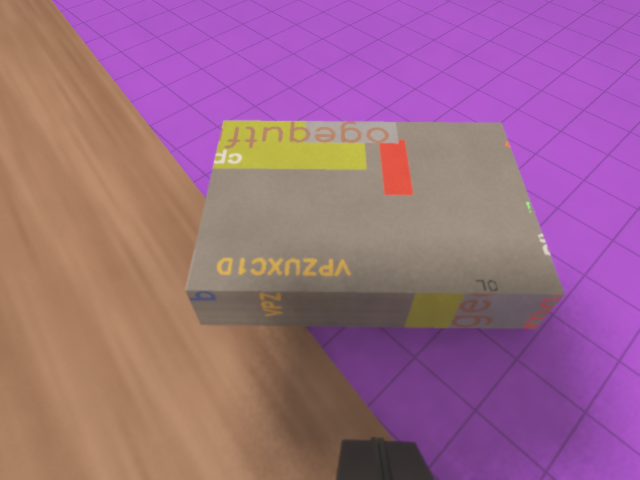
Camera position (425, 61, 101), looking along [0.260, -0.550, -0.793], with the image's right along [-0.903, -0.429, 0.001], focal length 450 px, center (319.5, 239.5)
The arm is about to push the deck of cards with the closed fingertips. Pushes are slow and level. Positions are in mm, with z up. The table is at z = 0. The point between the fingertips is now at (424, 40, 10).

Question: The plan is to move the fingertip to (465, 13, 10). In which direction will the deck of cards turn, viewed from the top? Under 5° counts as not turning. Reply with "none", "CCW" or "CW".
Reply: CW
